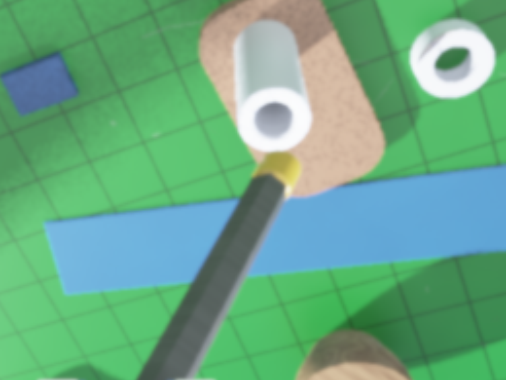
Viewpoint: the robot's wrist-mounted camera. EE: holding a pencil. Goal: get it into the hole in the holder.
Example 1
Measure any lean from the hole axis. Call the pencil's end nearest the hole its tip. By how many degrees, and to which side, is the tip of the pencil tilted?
21° to the right

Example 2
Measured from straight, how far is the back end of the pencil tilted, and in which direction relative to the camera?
3°, away from the camera
